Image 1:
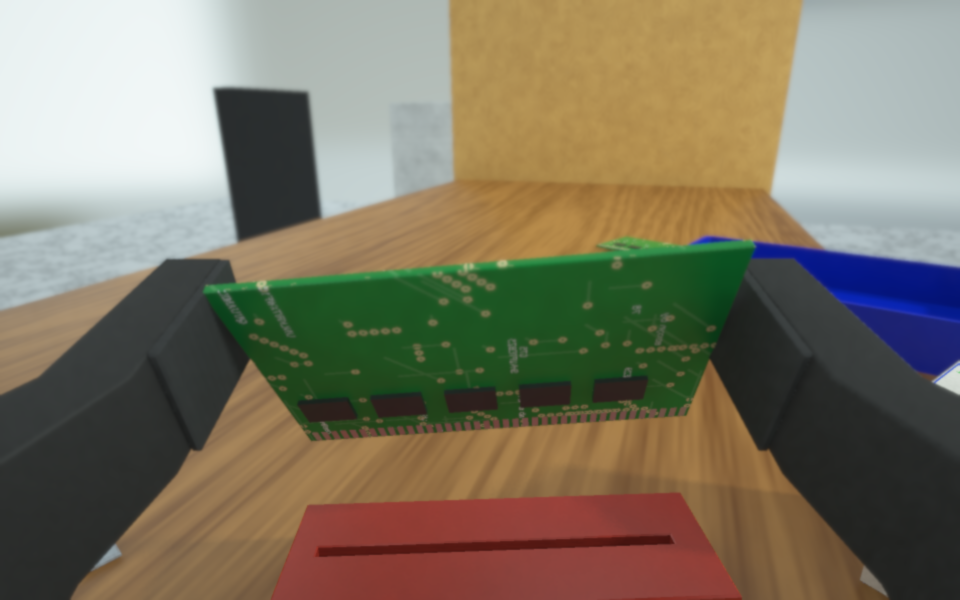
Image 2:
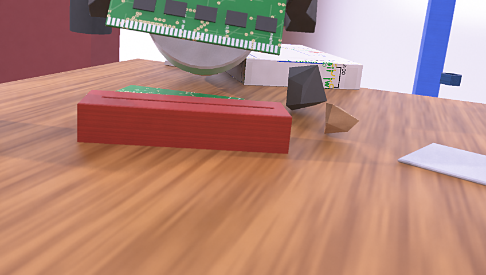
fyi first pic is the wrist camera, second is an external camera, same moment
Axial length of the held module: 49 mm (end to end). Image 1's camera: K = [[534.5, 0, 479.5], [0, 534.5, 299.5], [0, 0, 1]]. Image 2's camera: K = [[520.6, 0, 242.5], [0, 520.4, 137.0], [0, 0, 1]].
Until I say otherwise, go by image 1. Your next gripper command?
Tilt the held module's upper end 4° to the right and 31° further from the camera, pivoting on its lower end. Roll it 2° anticlockwise, as seen from its upper end. Move the held module 2.5 mm nearer to the camera. Then slide it straight in.
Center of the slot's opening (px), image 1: (496, 544)
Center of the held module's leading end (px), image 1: (495, 425)
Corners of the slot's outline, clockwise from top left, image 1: (321, 546), (667, 534), (671, 543), (318, 556)
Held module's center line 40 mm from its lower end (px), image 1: (476, 304)
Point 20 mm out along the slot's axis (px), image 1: (496, 470)
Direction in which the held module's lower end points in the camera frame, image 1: [0.09, 0.65, 0.76]
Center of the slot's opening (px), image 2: (189, 102)
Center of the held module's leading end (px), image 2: (193, 40)
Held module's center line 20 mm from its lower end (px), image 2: (200, 1)
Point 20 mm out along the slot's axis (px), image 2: (192, 60)
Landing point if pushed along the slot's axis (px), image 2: (189, 103)
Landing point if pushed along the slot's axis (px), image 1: (495, 536)
